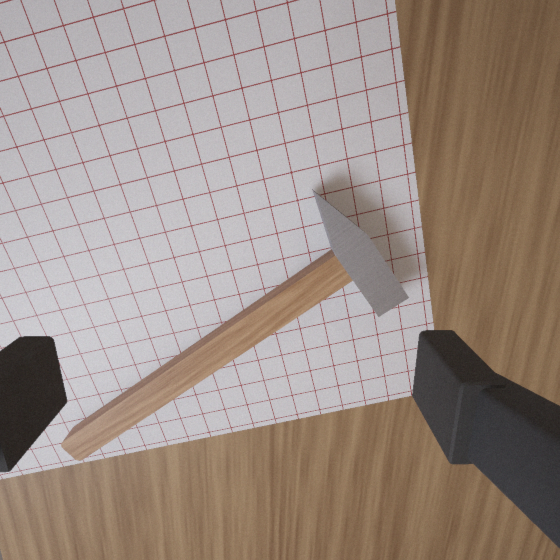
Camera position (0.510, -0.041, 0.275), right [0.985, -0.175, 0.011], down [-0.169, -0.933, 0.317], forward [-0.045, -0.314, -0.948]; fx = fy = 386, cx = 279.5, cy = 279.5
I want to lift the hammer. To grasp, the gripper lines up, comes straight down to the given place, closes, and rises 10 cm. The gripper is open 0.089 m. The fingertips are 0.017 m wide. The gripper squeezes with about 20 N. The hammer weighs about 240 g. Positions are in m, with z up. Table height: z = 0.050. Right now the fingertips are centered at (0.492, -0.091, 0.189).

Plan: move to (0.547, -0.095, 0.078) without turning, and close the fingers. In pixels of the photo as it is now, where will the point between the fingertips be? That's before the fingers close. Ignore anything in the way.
(362, 245)

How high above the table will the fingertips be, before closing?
0.028 m

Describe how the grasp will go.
The fingers miss it, and close on air.

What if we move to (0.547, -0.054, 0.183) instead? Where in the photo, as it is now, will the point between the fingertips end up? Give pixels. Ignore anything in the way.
(440, 179)

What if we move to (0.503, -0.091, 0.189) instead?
(281, 362)

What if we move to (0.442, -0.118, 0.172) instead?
(109, 438)

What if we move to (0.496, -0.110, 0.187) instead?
(269, 420)
